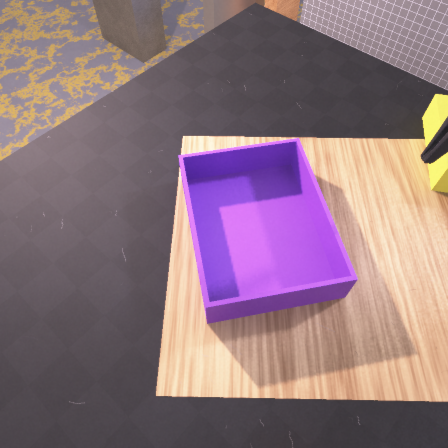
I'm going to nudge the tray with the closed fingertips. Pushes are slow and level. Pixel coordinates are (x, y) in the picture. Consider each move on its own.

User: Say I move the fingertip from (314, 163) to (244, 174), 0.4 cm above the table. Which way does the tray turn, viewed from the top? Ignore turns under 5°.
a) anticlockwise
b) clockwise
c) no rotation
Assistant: a

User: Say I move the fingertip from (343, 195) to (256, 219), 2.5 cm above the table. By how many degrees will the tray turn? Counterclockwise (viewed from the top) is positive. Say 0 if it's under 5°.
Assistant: 0

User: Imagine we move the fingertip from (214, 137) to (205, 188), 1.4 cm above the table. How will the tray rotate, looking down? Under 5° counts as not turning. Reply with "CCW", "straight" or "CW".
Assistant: CCW

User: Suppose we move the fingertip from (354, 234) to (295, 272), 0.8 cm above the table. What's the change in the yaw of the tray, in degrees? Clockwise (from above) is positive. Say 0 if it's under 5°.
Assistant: 22

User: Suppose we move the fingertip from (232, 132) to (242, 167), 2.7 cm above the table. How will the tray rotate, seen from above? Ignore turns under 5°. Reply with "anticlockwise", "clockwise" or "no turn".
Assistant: no turn

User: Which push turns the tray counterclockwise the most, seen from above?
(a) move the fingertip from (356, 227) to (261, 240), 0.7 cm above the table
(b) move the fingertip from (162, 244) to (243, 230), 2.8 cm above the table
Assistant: (b)

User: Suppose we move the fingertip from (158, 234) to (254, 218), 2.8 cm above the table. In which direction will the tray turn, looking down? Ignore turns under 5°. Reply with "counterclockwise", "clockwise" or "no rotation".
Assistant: no rotation

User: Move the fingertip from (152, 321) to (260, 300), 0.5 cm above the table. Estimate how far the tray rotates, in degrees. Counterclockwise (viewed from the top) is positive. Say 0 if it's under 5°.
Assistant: 29

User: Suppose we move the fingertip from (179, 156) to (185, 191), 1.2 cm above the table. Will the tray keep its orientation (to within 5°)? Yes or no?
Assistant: No

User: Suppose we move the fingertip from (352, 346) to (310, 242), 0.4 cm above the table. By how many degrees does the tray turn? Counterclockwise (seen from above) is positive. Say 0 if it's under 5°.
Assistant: 22

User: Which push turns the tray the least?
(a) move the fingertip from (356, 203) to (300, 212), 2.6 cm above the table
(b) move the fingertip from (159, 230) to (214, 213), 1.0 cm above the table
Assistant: (a)

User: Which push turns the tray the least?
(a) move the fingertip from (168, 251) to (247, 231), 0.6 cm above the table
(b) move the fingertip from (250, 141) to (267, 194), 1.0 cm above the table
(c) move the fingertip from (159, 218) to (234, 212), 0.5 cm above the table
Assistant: (a)
